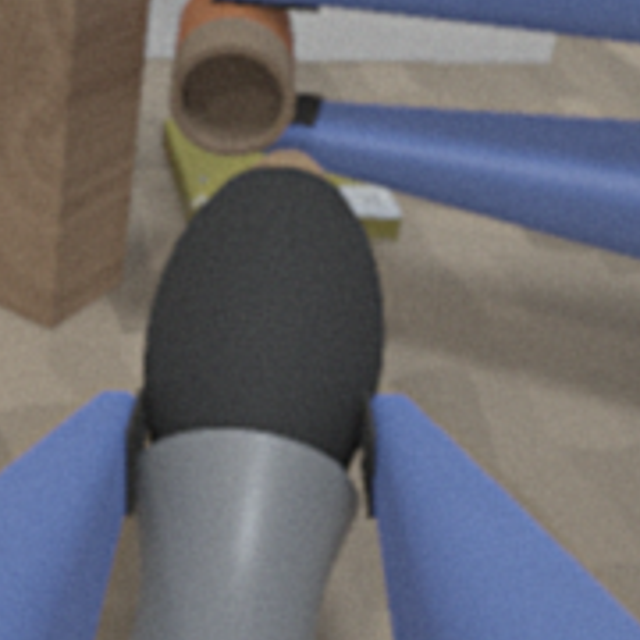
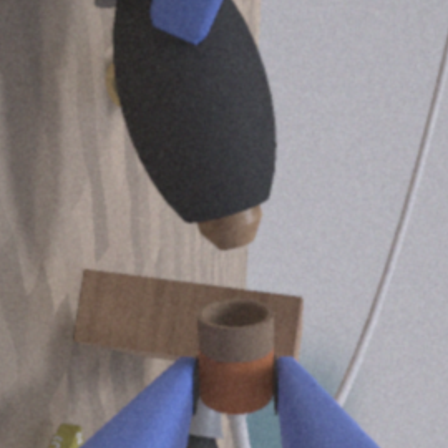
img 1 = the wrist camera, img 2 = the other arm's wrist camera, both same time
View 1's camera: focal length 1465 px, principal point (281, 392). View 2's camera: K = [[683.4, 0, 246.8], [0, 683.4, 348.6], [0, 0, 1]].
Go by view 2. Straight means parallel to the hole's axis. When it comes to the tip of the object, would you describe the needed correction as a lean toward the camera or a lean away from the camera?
Away
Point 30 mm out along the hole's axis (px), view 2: (234, 191)
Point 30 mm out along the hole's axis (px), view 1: (224, 210)
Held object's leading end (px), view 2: (236, 244)
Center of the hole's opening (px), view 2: (235, 312)
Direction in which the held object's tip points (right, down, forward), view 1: [0.11, -0.82, 0.57]
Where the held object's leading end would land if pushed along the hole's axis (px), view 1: (289, 99)
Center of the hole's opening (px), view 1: (231, 102)
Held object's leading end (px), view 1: (289, 171)
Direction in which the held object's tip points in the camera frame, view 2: [0.27, 0.90, 0.34]
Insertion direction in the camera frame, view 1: [0.01, -0.64, 0.77]
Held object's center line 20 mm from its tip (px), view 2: (211, 154)
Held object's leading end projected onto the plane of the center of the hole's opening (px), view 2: (237, 327)
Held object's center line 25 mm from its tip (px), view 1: (269, 310)
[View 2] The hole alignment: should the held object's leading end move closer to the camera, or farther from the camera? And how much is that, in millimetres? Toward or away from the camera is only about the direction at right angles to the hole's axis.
8.8 mm farther
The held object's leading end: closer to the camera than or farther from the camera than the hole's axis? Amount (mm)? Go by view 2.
8.8 mm closer
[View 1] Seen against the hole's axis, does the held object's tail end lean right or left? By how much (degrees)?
5° left
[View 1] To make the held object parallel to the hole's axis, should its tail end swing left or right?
Right
